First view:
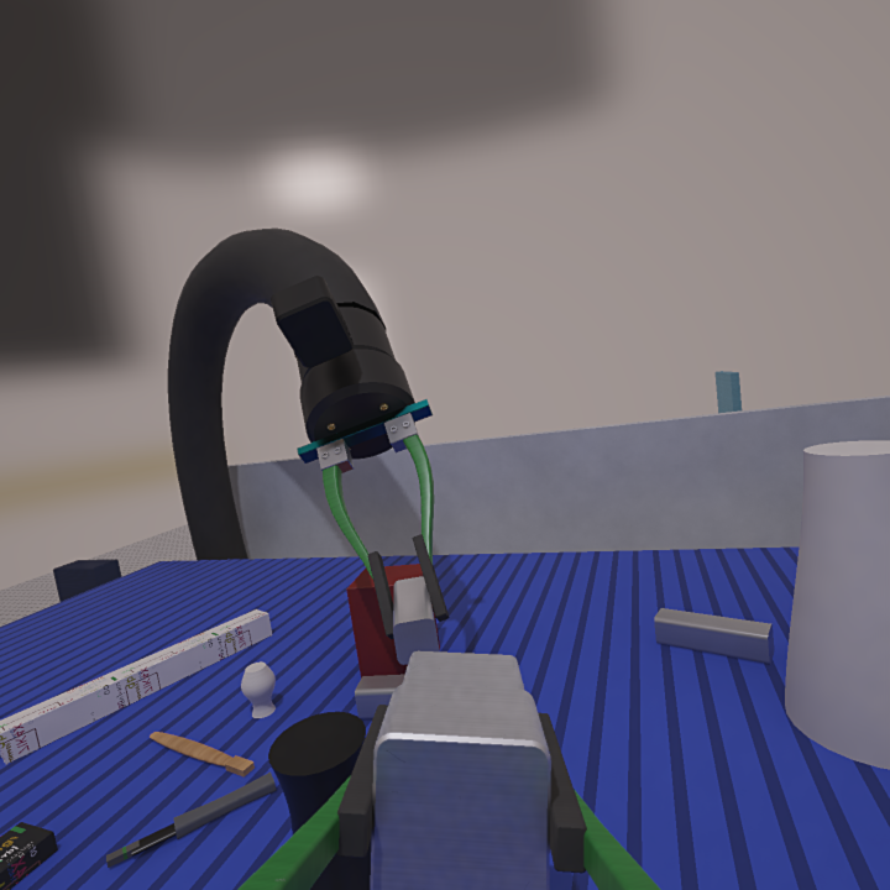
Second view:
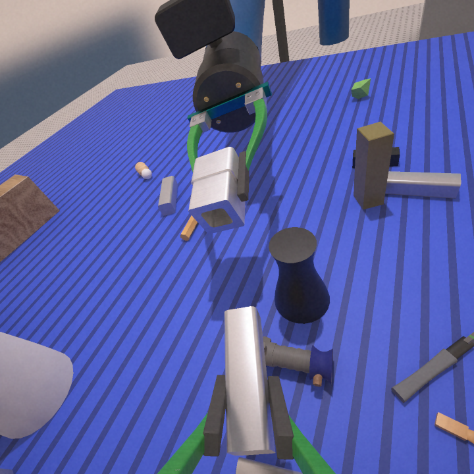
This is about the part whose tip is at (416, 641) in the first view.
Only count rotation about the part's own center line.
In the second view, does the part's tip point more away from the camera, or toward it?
away

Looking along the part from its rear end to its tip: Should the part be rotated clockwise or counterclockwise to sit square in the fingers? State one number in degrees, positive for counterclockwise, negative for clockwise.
-12
